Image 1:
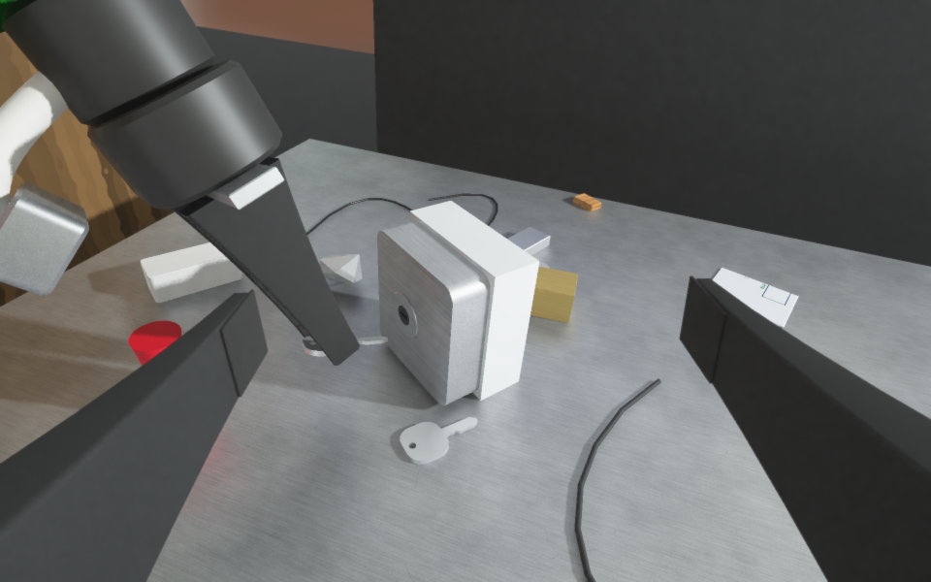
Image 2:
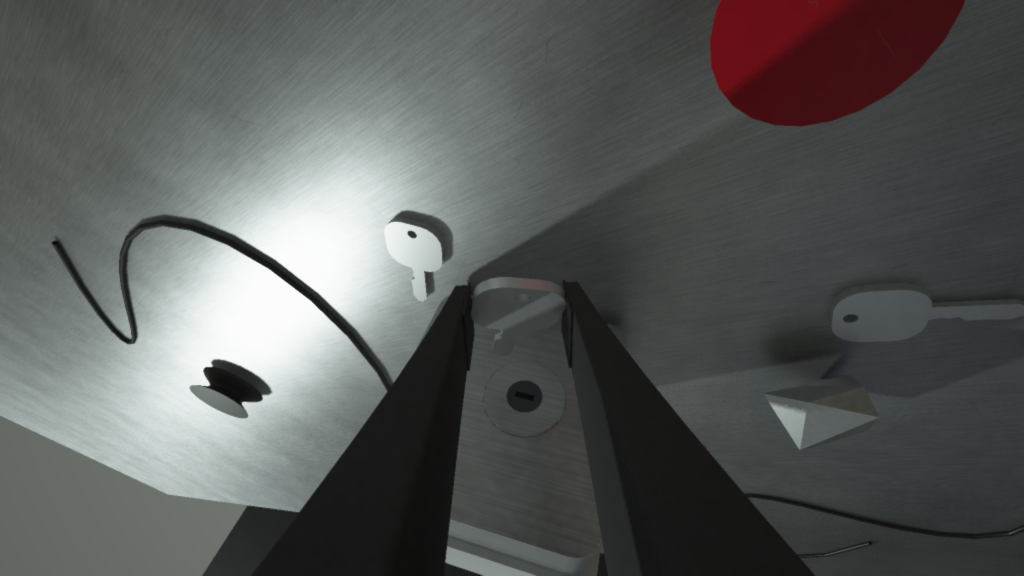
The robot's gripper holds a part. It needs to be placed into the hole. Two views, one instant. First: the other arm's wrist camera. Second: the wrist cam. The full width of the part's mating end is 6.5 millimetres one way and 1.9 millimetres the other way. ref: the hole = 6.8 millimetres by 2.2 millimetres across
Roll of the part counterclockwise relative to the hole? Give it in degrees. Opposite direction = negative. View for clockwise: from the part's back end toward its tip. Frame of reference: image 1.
16.9
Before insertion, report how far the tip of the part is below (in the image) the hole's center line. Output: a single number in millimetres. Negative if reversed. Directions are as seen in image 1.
9
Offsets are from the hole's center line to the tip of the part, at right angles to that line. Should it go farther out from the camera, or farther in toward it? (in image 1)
Farther out from the camera, 4 mm.
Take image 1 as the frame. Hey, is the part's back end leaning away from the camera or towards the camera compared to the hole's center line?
Away
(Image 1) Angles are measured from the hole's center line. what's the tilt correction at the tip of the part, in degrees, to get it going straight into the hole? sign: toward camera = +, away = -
-3.3°
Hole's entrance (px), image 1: (403, 315)
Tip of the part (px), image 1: (387, 339)
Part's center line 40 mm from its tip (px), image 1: (314, 345)
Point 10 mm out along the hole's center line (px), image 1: (388, 320)
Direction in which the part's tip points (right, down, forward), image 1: [0.90, -0.05, 0.44]
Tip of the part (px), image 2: (499, 353)
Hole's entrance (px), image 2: (524, 396)
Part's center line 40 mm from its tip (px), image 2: (521, 294)
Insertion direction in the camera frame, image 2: [0.01, 0.68, 0.73]
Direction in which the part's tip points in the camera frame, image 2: [-0.16, 0.50, 0.85]
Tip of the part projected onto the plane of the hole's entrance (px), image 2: (500, 380)
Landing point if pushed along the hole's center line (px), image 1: (412, 329)
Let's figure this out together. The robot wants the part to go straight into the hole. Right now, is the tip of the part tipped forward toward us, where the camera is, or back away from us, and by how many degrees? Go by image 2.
Back away from us, 12.6 degrees.
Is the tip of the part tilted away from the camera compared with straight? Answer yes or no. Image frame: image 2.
yes
